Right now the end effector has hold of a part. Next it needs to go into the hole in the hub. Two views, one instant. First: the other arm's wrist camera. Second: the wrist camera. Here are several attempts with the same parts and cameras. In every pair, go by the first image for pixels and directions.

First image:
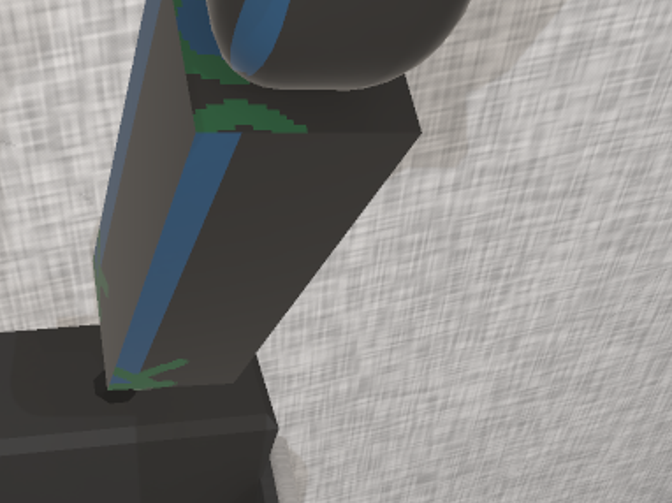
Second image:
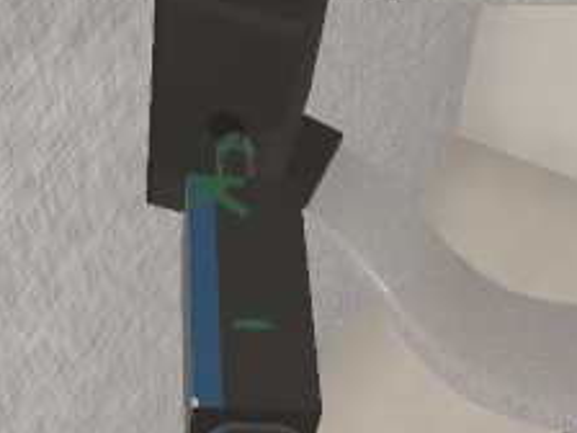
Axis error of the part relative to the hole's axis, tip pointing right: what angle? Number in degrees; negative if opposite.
-7.4
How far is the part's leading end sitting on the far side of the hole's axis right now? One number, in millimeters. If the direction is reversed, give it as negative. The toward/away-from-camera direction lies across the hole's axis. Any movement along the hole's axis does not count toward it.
-1.9
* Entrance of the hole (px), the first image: [115, 385]

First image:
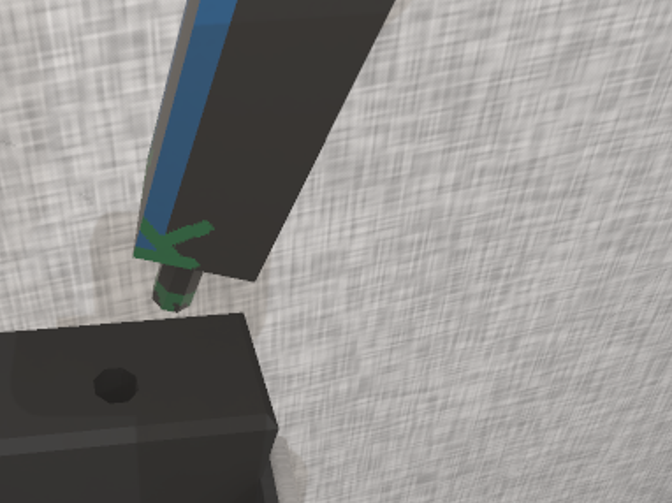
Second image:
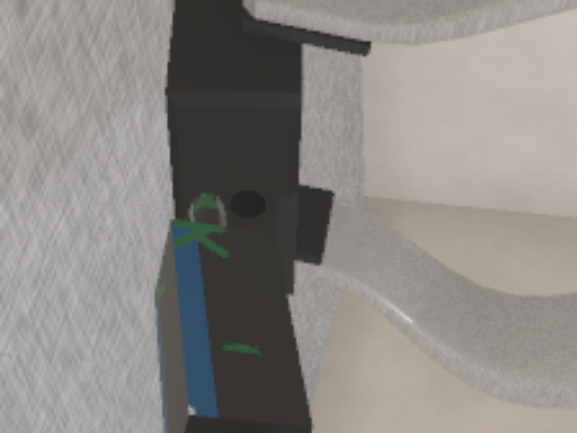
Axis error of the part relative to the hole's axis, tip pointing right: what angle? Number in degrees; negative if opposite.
-8.3
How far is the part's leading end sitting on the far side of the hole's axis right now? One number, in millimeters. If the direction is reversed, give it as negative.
6.7
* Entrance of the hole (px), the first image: [115, 385]
